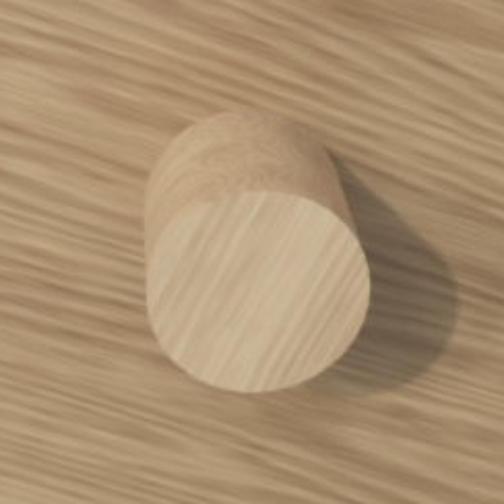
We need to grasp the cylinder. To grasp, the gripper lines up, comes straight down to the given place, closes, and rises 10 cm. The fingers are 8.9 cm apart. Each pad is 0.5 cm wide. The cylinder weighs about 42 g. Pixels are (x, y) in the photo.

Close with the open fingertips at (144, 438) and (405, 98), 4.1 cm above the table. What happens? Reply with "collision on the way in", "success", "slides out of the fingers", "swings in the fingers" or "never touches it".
success
